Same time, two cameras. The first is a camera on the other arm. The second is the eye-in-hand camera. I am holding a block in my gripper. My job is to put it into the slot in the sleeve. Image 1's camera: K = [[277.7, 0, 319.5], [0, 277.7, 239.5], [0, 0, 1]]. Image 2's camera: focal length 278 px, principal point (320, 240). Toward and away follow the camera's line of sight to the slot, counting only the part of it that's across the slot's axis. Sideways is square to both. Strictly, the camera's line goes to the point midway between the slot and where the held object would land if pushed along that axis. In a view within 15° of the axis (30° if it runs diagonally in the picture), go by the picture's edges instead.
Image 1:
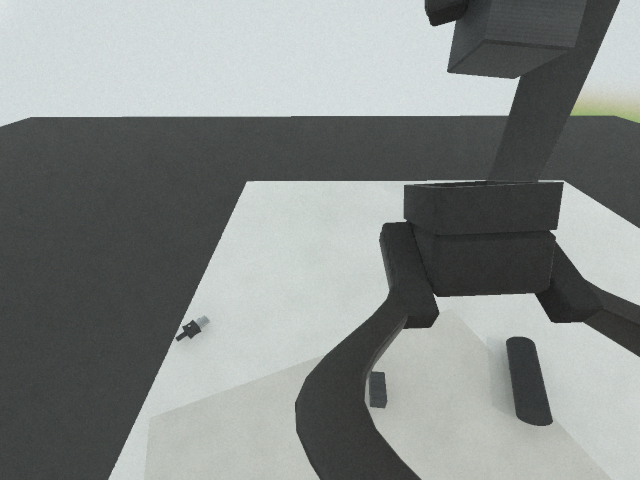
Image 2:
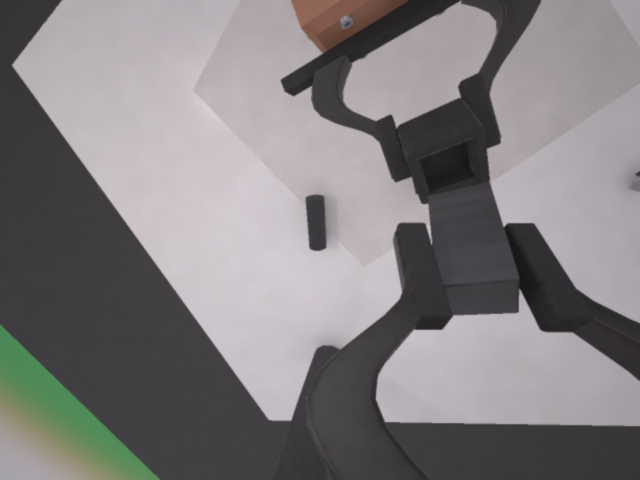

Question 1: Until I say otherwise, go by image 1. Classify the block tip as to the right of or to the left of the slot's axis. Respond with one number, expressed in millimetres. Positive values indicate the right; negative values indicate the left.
4.2
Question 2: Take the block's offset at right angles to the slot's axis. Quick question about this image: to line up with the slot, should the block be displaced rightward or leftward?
It should be displaced leftward.
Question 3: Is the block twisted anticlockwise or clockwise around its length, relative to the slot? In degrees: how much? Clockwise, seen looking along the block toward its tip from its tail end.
Clockwise, 1°
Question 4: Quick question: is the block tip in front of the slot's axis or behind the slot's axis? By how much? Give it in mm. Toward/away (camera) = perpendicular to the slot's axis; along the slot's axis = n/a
In front, 3.7 mm
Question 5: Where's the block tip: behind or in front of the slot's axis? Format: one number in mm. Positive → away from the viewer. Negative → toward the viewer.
-3.7
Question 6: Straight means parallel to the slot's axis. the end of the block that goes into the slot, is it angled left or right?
left
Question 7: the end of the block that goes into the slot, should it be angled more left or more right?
right
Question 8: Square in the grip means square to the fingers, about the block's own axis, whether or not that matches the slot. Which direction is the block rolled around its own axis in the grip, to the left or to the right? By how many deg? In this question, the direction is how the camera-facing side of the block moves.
Right, 26°
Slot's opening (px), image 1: (470, 183)
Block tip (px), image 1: (501, 63)
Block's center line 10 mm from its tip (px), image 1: (513, 6)
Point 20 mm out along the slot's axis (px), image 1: (476, 93)
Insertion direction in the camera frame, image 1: [0.05, 0.97, 0.22]
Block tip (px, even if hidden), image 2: (460, 207)
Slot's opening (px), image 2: (449, 170)
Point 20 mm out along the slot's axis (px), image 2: (465, 207)
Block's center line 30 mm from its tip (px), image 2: (478, 298)
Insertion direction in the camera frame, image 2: [0.04, -0.76, 0.65]
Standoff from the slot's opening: 24.1 mm
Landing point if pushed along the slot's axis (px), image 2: (440, 161)
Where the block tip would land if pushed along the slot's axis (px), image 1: (491, 183)
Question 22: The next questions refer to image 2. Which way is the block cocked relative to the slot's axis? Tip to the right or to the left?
Right
